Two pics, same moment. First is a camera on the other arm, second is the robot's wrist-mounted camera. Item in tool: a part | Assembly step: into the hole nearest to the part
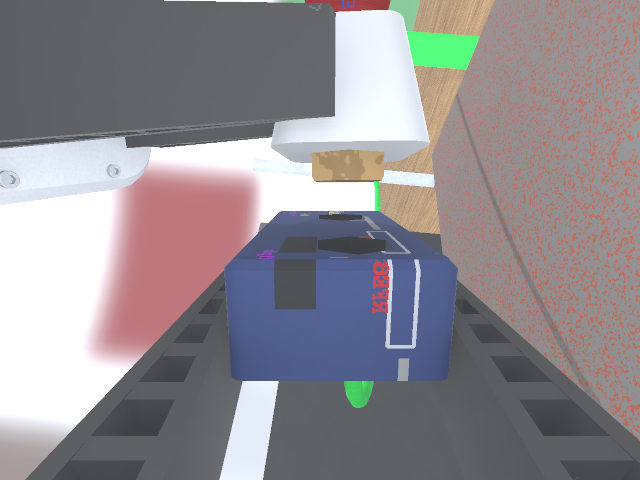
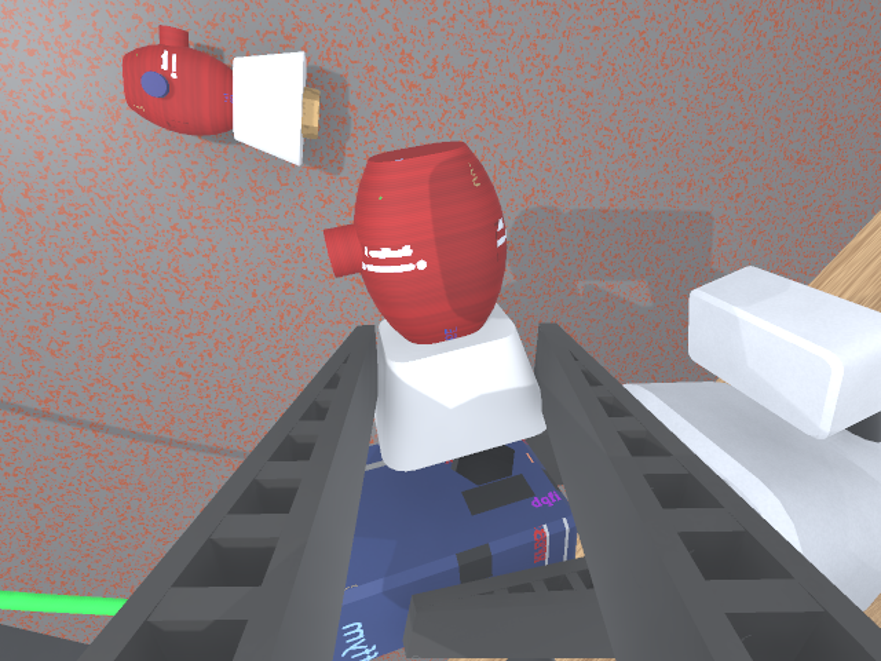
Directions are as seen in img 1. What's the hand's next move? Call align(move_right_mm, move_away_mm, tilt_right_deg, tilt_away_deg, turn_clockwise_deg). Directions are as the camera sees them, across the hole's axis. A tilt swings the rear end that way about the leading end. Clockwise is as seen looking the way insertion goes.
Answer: align(1.9, -6.4, 1, -4, -4)
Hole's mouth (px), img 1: [353, 244]
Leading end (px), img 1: [347, 181]
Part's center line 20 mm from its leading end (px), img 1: [347, 95]
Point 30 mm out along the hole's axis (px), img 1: [356, 108]
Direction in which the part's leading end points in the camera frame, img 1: [0.01, 0.99, 0.14]
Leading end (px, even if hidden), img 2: [459, 428]
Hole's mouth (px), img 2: [483, 459]
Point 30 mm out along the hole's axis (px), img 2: [479, 370]
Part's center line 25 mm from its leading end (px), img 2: [447, 348]
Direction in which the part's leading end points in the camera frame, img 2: [0.14, 0.86, 0.50]
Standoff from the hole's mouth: 14.4 mm
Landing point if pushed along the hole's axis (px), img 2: [462, 468]
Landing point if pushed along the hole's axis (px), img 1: [346, 238]
